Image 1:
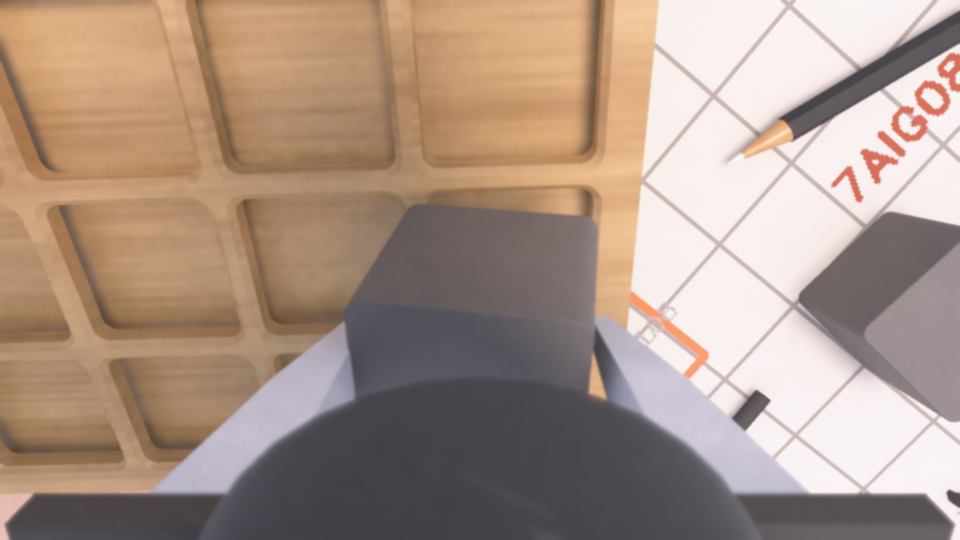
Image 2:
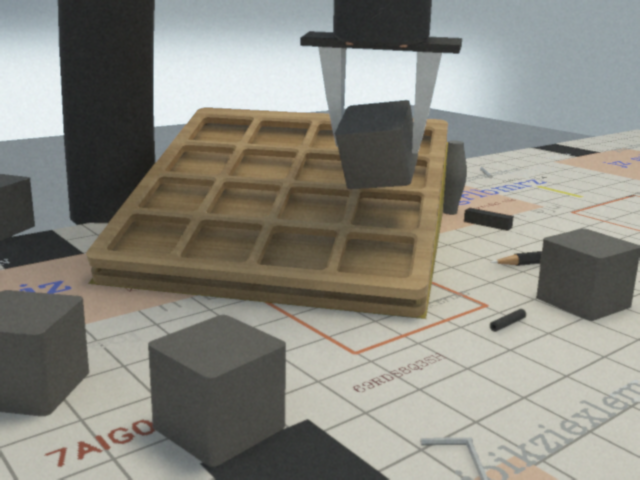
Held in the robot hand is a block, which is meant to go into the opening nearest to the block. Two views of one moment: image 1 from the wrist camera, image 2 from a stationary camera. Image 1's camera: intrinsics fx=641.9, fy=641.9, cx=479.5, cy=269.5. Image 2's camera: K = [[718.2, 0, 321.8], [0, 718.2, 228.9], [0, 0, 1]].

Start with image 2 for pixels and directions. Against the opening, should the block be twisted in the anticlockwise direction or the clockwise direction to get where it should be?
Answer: anticlockwise
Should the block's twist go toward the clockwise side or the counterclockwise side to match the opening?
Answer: counterclockwise
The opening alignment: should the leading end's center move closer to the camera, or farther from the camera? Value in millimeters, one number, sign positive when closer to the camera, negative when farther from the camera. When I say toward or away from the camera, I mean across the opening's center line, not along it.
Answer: 8.0
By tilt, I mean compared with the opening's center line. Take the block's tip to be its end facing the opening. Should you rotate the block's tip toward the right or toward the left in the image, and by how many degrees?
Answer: Toward the left, 10°
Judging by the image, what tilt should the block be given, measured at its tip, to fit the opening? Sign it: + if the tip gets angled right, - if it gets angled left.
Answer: -10°
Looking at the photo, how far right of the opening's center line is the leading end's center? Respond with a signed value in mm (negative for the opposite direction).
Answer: -3.1
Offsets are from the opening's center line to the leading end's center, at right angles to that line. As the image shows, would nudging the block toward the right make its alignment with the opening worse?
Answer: No
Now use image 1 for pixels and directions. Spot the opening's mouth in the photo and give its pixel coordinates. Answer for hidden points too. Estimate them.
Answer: (511, 267)
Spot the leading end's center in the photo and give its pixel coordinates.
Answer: (498, 292)
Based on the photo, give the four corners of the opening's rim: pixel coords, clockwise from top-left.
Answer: (425, 195), (595, 190), (587, 330), (436, 334)
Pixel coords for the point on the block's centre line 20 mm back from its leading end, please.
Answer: (485, 340)
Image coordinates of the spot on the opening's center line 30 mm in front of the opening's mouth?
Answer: (516, 327)
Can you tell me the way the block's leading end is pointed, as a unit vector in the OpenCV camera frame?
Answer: [0.17, -0.50, 0.85]
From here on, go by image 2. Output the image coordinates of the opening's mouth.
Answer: (387, 207)
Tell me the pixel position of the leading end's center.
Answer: (383, 171)
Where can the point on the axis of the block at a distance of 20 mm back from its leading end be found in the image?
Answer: (378, 145)
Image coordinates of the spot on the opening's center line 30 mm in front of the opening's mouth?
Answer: (387, 171)
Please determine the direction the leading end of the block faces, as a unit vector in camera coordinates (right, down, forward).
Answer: [0.21, 0.82, 0.53]
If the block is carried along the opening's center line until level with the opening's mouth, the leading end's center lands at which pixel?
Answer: (382, 201)
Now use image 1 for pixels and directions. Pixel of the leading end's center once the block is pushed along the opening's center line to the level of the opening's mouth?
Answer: (496, 244)
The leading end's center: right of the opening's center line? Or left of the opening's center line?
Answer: Left
